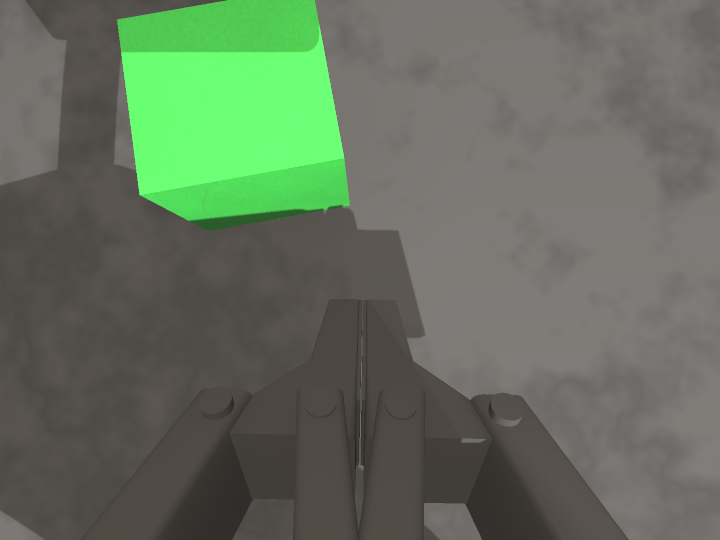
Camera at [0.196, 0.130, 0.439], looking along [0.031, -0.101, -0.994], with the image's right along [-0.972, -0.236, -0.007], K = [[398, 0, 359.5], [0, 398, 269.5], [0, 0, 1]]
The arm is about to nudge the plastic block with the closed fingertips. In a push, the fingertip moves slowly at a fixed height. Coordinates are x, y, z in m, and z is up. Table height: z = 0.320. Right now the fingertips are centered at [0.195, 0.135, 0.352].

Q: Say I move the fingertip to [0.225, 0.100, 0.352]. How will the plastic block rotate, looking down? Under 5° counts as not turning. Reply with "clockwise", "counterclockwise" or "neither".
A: neither

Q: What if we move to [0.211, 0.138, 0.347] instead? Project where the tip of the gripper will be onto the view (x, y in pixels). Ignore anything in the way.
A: [290, 328]

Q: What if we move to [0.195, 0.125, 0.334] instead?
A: [371, 294]

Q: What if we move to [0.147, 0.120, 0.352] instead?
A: [595, 318]

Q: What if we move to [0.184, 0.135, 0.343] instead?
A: [408, 344]
